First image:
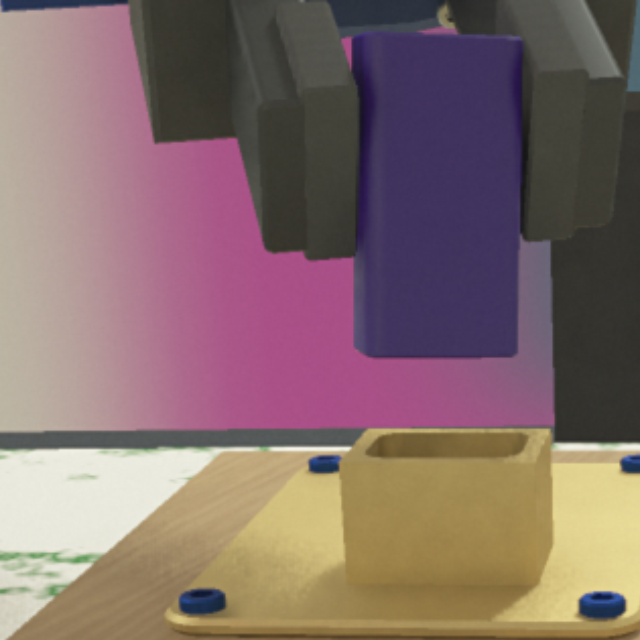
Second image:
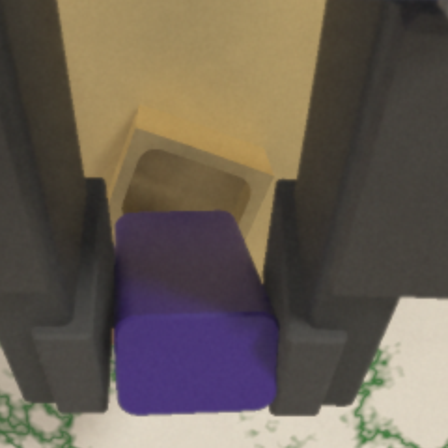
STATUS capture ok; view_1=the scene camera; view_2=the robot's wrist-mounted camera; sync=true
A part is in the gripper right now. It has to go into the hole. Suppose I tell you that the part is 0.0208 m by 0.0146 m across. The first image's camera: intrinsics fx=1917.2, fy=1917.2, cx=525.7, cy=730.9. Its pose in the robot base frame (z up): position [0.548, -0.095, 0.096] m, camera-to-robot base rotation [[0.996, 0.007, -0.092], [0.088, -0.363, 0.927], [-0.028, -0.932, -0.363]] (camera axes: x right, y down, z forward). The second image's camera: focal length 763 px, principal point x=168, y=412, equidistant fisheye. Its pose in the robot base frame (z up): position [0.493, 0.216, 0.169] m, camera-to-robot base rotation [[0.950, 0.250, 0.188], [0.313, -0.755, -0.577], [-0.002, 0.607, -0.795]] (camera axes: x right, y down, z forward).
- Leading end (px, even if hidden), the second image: x=175, y=250
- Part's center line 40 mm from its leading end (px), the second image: x=197, y=365
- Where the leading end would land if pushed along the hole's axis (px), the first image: x=439, y=451
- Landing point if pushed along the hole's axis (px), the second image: x=175, y=220
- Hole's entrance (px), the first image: x=448, y=444

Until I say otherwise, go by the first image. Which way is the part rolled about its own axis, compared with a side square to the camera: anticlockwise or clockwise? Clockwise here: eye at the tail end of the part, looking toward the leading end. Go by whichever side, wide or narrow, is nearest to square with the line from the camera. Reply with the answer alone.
Anticlockwise

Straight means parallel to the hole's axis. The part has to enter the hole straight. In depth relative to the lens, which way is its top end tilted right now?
Away from the lens

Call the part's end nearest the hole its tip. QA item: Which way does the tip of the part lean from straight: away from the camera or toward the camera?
The tip leans 4° toward the camera.

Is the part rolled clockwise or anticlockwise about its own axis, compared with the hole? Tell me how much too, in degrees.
Anticlockwise, 20°

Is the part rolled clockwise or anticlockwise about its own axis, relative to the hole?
Anticlockwise
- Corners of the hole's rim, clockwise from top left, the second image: x=144, y=143, x=256, y=183, x=225, y=254, x=116, y=219
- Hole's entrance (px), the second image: x=186, y=200

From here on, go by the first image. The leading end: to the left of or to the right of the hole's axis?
Left

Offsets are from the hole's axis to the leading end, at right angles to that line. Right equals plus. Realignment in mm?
1.2 mm
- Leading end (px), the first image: x=435, y=353

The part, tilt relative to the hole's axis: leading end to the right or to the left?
Left

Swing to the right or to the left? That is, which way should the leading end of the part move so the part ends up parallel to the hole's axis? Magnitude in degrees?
Right, 3°

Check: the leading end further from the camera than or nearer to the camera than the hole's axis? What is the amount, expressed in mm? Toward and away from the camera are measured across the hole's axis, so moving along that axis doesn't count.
Nearer, 4.3 mm
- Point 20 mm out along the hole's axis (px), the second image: x=188, y=245
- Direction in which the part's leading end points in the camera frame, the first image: [-0.02, 0.96, 0.29]
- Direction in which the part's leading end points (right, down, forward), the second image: [-0.06, -0.55, 0.83]
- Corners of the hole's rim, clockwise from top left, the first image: x=381, y=432, x=532, y=432, x=519, y=457, x=360, y=457
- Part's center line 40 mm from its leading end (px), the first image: x=436, y=39

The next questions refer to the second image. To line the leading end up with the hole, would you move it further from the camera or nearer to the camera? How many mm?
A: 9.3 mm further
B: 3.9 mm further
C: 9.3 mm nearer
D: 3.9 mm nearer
D

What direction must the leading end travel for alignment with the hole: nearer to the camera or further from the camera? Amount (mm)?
Nearer, 3.9 mm
